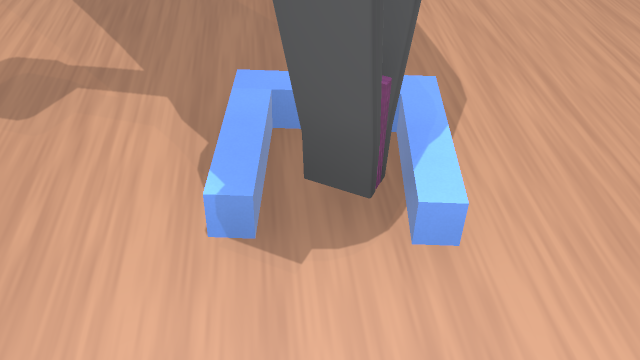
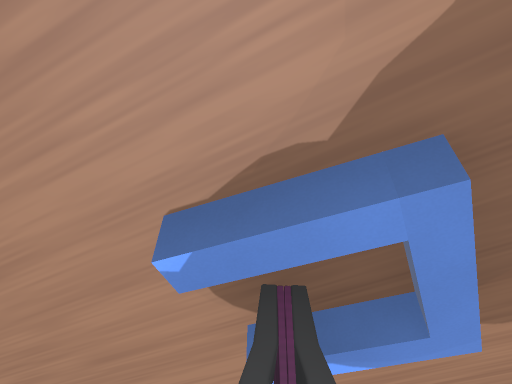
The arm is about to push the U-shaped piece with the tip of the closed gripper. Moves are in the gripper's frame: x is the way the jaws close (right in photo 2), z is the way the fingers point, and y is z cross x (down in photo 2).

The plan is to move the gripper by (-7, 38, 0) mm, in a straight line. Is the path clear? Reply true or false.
false

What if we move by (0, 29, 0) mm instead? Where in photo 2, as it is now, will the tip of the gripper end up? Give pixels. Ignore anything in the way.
(275, 351)
